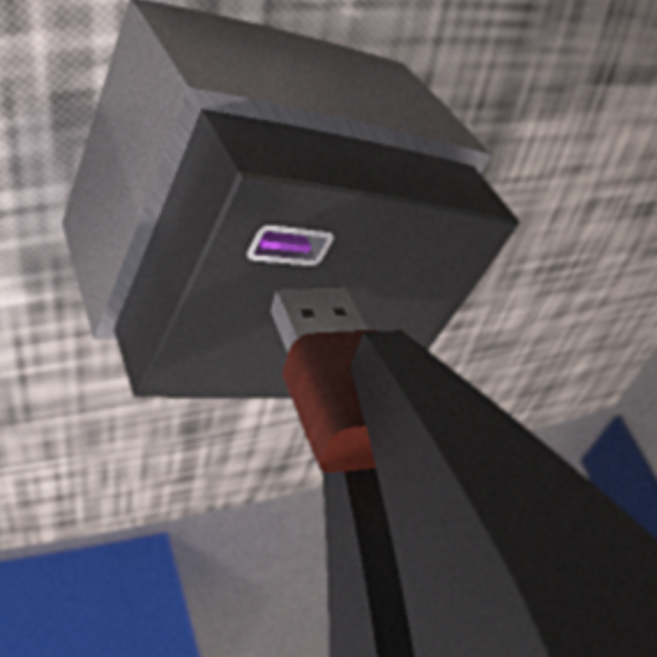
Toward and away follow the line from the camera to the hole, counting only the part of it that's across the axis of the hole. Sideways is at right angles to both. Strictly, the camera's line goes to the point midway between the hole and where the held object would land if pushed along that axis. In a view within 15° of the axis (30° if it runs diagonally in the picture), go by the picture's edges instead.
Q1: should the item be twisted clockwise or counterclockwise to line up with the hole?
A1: clockwise
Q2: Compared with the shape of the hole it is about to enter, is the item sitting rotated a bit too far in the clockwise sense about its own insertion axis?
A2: No
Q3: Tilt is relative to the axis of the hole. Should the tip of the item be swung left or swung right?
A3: It should be swung left.
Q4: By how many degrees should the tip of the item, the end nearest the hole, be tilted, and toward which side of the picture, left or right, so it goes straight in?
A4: 2° to the left
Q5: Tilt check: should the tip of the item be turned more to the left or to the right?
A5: left
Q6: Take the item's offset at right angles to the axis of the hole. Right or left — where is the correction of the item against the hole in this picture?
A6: Right
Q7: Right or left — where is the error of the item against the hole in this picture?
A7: Left
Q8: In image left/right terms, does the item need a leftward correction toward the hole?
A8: No
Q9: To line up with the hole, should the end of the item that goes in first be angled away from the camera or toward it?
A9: toward
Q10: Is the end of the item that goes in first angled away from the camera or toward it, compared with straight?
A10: away
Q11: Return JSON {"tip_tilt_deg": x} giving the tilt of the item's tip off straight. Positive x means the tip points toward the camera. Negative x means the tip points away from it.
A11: {"tip_tilt_deg": -6}
